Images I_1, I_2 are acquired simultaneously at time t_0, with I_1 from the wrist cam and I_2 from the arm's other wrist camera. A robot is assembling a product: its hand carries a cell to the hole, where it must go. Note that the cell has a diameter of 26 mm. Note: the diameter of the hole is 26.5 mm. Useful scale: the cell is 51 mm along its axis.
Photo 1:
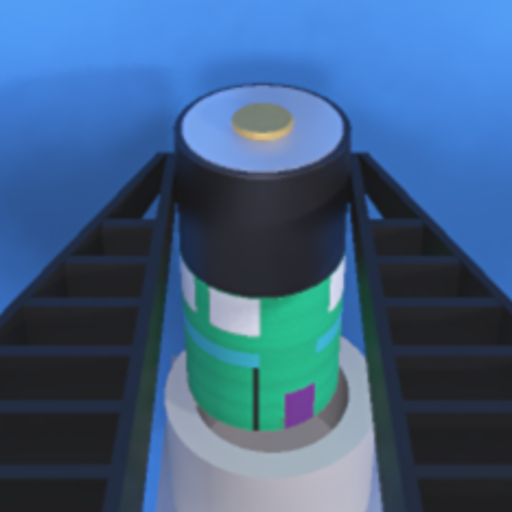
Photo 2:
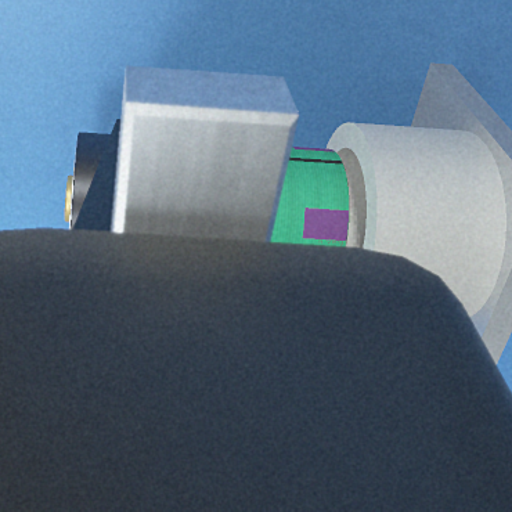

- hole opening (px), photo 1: (271, 389)
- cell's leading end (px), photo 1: (262, 372)
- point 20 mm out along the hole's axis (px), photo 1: (271, 300)
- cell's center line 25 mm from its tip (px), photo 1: (262, 259)
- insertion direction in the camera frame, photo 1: [0.00, 0.86, 0.51]
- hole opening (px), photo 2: (341, 216)
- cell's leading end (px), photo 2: (328, 215)
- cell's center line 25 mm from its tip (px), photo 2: (201, 207)
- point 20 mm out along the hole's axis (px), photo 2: (238, 209)
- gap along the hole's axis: 1.8 mm
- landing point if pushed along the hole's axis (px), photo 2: (336, 216)
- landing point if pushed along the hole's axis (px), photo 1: (262, 380)

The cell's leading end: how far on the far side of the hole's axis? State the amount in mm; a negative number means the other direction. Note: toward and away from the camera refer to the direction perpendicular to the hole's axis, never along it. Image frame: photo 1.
2.1

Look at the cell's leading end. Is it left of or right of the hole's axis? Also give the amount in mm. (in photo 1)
1.5 mm left

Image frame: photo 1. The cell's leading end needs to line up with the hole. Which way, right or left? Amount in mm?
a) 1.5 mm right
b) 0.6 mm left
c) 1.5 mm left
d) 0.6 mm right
a

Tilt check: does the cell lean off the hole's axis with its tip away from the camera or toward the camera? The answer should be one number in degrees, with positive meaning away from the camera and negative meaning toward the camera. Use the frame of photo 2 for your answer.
0
